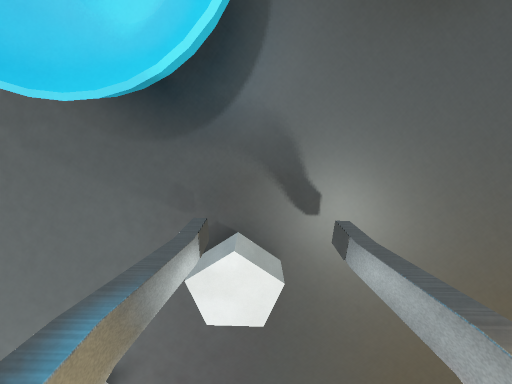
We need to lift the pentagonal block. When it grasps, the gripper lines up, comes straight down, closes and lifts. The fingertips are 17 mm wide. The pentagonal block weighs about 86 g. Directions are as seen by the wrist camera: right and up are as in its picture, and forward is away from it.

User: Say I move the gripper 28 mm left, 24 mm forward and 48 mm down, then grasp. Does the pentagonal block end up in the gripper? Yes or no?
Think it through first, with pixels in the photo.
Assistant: Open fingertips: (182, 282) and (286, 284)
Their height above the table: 16 mm
Way in: clear.
The fingers overlap it by 10 mm from their tips.
Width at the pads: 72 mm
Once gripped, the pads press on it about 20° from head-on.
Weight: about 86 g
Center of mass: (236, 282), 2 mm horizontally from the middle of where it's gripped
The pads can hold that.
Answer: Yes

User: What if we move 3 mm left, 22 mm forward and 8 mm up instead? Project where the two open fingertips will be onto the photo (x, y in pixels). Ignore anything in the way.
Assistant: (212, 213) and (318, 215)

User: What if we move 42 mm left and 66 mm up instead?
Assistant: (147, 132) and (271, 134)

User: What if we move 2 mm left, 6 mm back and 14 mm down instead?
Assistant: (203, 252) and (334, 255)
